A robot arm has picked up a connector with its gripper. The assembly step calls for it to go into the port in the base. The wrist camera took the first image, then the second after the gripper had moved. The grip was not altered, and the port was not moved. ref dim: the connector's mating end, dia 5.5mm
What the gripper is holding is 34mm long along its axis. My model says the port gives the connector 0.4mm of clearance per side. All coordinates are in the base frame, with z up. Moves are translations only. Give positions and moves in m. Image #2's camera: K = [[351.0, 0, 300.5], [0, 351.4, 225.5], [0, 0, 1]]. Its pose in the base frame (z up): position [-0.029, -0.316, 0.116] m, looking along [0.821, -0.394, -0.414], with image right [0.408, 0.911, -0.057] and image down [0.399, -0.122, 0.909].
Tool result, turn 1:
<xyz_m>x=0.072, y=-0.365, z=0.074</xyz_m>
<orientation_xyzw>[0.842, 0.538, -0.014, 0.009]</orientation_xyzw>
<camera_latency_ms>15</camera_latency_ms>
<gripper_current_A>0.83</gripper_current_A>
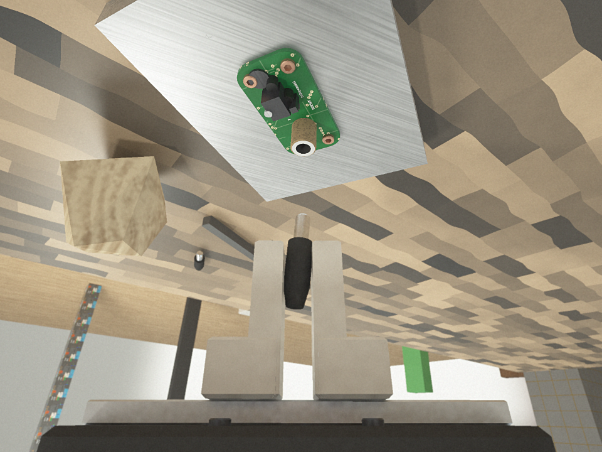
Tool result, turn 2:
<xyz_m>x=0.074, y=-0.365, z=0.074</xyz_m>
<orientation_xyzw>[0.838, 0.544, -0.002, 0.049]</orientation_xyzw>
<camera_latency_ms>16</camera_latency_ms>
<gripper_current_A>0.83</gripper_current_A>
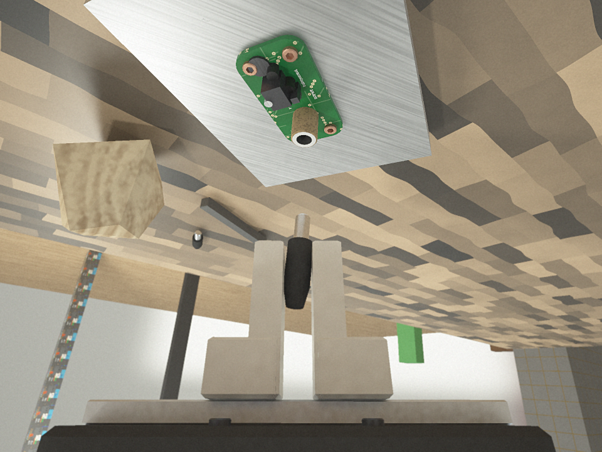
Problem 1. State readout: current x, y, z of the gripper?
x=0.074, y=-0.365, z=0.074
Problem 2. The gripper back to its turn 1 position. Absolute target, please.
x=0.072, y=-0.365, z=0.074
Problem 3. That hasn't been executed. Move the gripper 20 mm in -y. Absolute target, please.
x=0.074, y=-0.385, z=0.074
